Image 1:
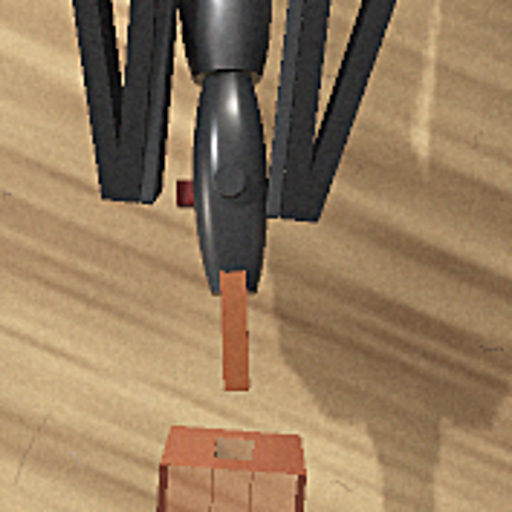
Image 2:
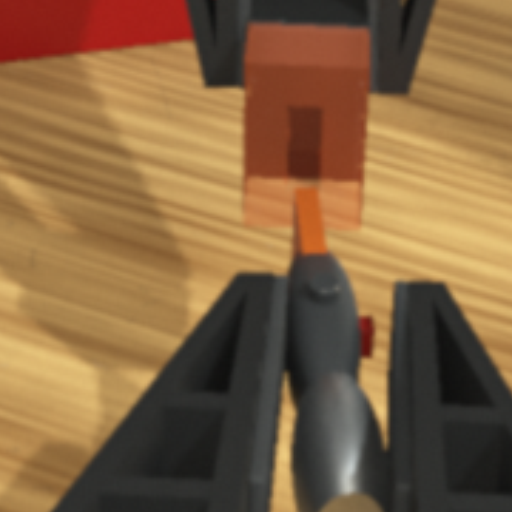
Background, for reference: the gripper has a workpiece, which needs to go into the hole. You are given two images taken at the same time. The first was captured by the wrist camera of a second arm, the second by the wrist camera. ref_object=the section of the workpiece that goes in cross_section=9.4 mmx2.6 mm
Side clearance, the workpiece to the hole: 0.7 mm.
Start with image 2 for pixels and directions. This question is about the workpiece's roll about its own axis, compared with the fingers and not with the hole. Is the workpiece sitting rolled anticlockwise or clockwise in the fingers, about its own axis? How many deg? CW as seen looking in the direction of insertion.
Clockwise, 1°
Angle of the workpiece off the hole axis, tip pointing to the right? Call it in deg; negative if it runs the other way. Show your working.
Tip at [303, 218]
30 mm back along its center line: [330, 406]
If it were straight, that would be at [299, 370]
The difference has a component of 32.6 px to the right
At about 10.11 px/mm, that's 32.6 / 10.11 = 3.2 mm
Its back end leans asin(3.2 / 30) = 6° that way, so its tip points to the left
Final answer: -6
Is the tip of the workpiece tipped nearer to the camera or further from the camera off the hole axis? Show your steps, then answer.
Tip at [303, 218]
30 mm back along its center line: [330, 406]
If it were straight, that would be at [299, 370]
The difference has a component of 37.2 px further from the camera
At about 8.19 px/mm, that's 37.2 / 8.19 = 4.5 mm
Its back end leans asin(4.5 / 30) = 9° that way, so its tip points nearer to the camera
Final answer: Nearer
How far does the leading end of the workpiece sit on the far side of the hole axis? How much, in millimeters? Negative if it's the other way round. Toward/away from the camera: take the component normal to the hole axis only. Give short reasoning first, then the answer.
Image 2: tip at [303, 218], hole at [304, 149]
Image 1: tip at [237, 391], hole at [234, 448]
Let g be the gap along the axis, d the offset away from image 2's camera, and s the offset to the right in image 2
s ≈ 0.2 mm
In image 2 it looks 7.8 mm out along the axis: 0.46 g + 0.89 d = 7.8
In image 1 it looks 5.9 mm out along the axis: 0.98 g + 0.19 d = 5.9
Solving: g = 4.8 mm, d = 6.3 mm
Final answer: +6.3
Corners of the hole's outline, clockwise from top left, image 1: [216, 437], [254, 440], [254, 460], [213, 457]
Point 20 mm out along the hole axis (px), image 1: [250, 246]
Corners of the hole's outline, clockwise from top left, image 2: [288, 106], [323, 107], [319, 191], [286, 190]
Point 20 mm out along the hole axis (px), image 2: [301, 238]
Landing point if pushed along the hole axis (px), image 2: [304, 197]
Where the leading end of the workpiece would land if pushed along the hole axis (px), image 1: [233, 437]
